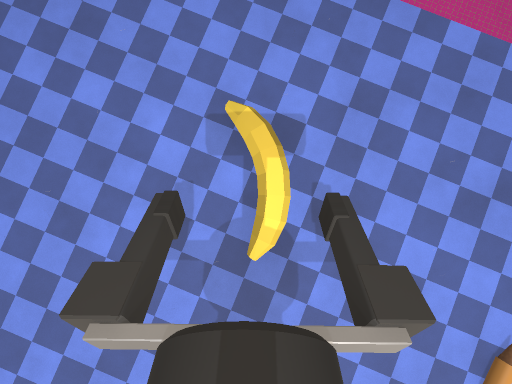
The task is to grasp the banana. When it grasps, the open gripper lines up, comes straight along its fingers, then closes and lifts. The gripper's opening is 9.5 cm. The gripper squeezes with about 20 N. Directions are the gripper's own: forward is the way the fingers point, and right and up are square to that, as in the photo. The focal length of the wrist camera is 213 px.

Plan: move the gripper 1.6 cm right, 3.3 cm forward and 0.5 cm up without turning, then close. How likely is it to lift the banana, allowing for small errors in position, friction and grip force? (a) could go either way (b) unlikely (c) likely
c

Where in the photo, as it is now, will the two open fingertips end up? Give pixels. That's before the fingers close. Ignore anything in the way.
(212, 169) and (334, 171)

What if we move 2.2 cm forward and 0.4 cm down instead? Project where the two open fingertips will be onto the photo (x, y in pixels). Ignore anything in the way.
(191, 187) and (314, 189)

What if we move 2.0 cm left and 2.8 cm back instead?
(134, 237) and (297, 239)

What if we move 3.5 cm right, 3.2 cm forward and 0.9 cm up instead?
(237, 165) and (361, 167)

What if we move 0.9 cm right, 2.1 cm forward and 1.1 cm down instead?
(204, 194) and (324, 195)
